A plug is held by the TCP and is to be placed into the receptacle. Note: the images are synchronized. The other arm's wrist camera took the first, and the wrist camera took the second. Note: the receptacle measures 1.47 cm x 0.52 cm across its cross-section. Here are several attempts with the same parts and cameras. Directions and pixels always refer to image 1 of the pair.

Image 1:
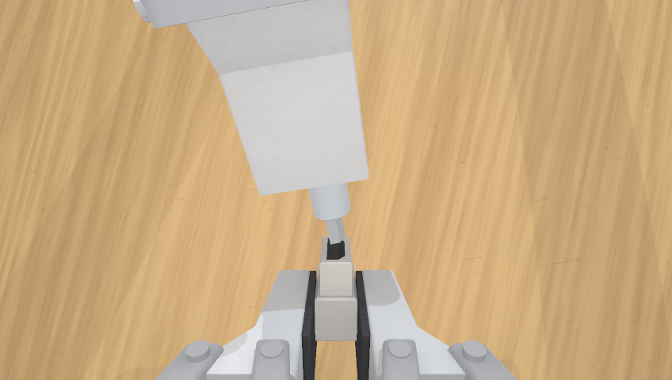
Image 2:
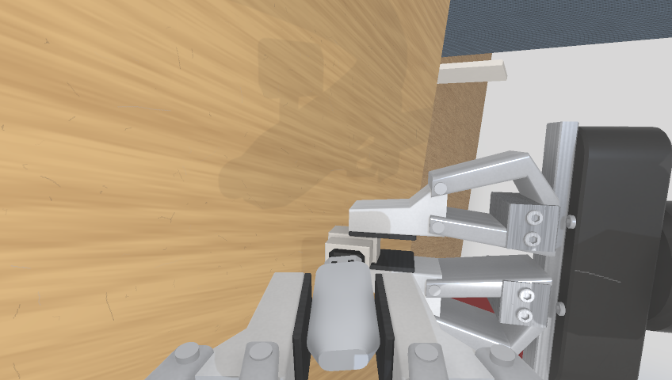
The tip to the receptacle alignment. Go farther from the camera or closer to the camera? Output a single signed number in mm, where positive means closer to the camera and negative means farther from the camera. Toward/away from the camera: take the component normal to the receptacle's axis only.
0.0
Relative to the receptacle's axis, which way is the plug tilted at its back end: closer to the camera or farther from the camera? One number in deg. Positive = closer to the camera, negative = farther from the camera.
13
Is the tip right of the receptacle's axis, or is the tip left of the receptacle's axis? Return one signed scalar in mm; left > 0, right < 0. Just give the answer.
0.0
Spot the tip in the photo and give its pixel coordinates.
(335, 228)
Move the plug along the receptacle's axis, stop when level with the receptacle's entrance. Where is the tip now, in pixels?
(335, 248)
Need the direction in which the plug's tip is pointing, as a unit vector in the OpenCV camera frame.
[0.16, 0.86, 0.48]

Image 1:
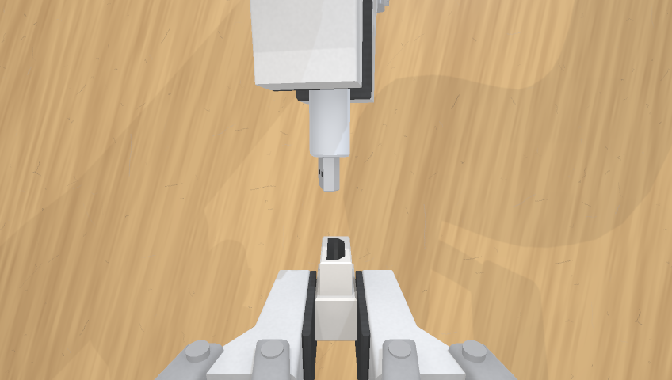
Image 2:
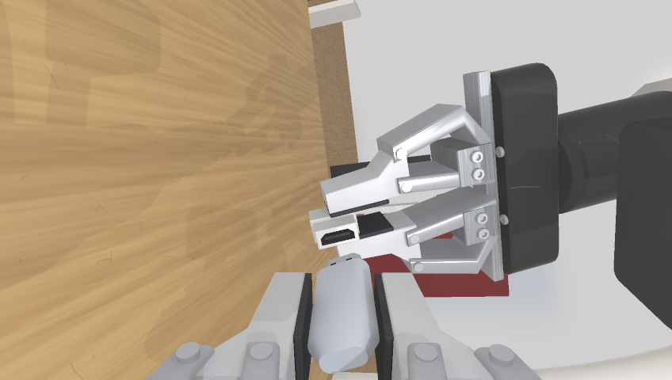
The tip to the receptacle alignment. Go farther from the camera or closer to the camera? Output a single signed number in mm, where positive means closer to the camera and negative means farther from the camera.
0.3
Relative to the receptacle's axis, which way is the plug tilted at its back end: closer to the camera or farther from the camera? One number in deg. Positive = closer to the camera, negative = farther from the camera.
-7
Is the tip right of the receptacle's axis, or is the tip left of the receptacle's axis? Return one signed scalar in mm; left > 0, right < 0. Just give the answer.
2.0
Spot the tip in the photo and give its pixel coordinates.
(328, 188)
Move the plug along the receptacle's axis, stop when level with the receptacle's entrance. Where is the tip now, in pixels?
(329, 247)
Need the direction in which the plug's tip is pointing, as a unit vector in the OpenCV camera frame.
[0.00, 0.99, 0.14]
